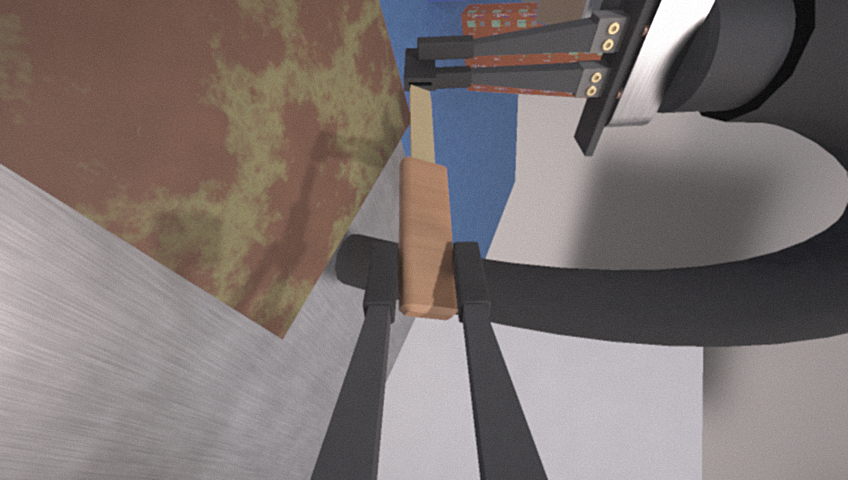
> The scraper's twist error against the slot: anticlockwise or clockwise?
The twist error is clockwise.
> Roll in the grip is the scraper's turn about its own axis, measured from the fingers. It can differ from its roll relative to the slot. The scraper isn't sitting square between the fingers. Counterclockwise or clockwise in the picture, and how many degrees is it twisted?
Clockwise, 24.0°
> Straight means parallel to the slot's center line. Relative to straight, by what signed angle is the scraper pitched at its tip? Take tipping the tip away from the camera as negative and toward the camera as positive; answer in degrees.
+11.0°
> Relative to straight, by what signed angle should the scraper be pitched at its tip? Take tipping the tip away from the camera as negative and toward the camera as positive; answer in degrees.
-11.0°
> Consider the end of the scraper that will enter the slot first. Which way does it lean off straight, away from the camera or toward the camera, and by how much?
Toward the camera, 11.0°
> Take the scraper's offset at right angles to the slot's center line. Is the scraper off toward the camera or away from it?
toward
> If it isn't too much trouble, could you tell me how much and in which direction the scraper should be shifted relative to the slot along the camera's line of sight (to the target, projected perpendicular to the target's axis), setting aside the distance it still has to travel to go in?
3 mm away from the camera
